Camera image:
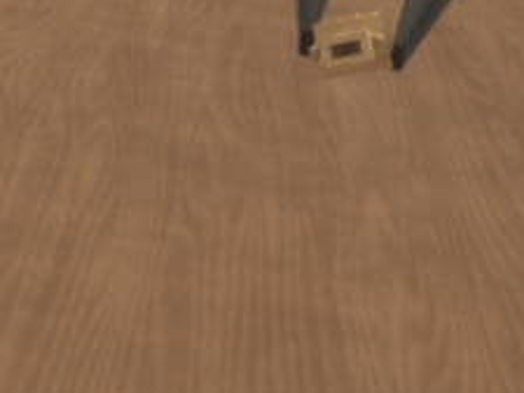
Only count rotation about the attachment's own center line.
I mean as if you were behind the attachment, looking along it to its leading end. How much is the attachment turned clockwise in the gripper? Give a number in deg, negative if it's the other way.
+20
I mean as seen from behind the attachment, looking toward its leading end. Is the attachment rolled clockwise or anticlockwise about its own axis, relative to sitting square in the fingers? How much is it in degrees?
Clockwise, 20°
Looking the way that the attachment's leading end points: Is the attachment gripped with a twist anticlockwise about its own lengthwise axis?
No
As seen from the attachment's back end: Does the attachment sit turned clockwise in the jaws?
Yes
